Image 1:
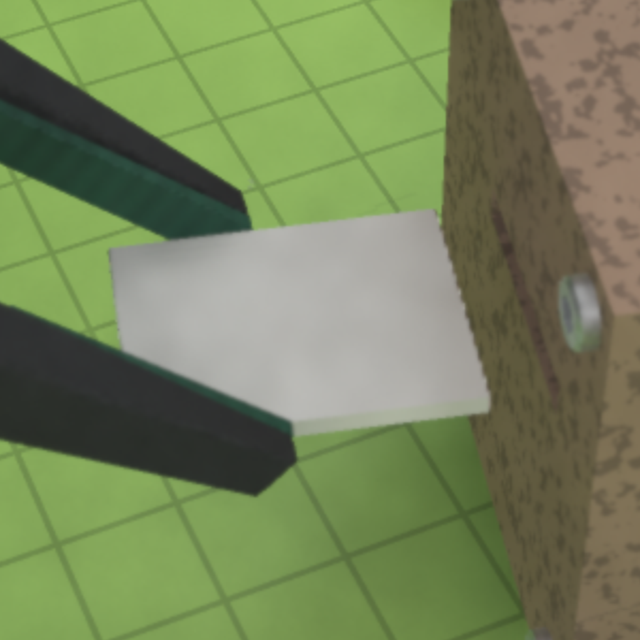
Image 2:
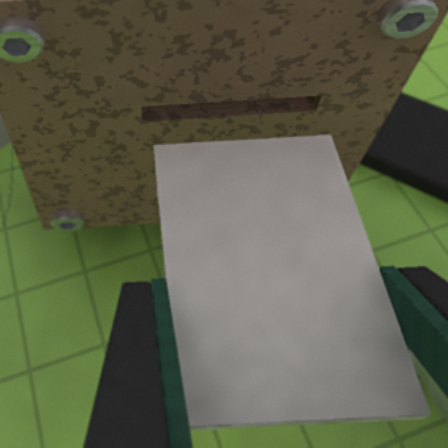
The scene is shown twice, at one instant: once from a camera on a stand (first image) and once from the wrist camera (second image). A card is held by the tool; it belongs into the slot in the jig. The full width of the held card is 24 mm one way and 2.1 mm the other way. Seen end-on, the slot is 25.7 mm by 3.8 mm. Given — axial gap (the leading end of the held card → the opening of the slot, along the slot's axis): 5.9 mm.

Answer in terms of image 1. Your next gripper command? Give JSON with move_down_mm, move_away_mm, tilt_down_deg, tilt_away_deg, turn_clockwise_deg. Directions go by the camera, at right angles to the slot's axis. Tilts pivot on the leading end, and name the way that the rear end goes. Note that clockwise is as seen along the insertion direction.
{"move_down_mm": -0.2, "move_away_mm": 0.3, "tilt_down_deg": 0, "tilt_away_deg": 0, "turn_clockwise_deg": 0}
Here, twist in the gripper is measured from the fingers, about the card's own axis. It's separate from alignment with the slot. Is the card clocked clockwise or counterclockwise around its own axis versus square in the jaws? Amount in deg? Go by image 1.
0°
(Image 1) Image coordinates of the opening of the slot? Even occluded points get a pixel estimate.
(523, 295)
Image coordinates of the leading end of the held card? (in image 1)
(462, 305)
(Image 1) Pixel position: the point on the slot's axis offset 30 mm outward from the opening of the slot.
(204, 335)
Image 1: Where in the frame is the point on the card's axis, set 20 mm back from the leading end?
(248, 332)
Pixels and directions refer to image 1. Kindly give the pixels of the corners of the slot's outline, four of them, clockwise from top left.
(492, 187), (559, 386), (556, 414), (491, 214)
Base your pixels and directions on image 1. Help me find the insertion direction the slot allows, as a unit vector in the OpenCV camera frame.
[0.99, -0.12, 0.04]
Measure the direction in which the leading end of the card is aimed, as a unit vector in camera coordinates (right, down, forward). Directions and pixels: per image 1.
[0.99, -0.12, 0.04]
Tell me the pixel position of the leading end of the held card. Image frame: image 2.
(240, 143)
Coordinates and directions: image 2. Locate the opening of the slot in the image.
(230, 108)
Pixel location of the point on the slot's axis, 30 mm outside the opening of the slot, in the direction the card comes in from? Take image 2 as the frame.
(281, 335)
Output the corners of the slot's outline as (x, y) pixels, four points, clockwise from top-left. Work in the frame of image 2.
(141, 106), (322, 95), (316, 111), (142, 121)
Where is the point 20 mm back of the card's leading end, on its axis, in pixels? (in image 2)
(274, 295)
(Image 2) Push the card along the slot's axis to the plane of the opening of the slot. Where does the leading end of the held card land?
(232, 108)
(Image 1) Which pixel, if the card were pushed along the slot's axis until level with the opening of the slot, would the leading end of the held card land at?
(524, 298)
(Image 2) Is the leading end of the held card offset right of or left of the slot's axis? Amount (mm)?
0.4 mm right
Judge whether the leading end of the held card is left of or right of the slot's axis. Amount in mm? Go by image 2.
0.4 mm right
